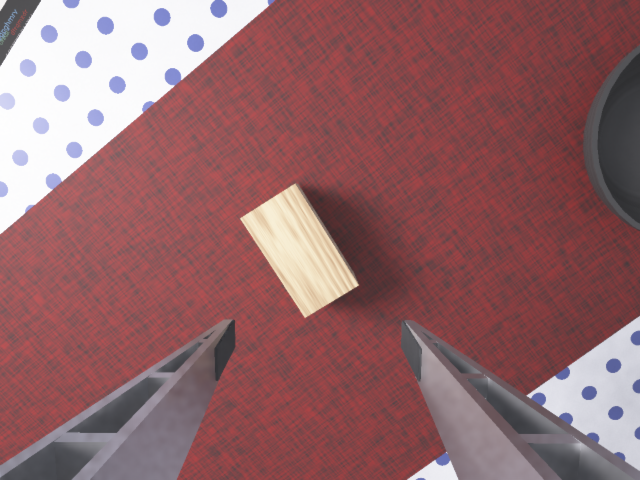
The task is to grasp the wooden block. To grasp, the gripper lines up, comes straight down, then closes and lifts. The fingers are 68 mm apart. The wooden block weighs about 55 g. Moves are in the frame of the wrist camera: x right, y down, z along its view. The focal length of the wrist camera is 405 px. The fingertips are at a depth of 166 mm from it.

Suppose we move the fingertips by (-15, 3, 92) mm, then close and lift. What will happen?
It slips out as the fingers close.

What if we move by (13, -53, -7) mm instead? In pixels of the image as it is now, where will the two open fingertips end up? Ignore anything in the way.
(265, 201) and (438, 202)

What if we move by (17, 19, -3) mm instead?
(275, 383) and (444, 383)

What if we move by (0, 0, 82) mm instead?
(263, 302) and (374, 302)

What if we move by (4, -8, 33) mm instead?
(258, 301) and (396, 301)

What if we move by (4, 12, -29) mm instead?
(227, 388) and (429, 389)

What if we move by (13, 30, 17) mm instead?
(271, 391) and (421, 391)

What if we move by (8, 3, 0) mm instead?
(254, 341) and (420, 341)

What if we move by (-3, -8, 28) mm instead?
(241, 302) and (383, 303)
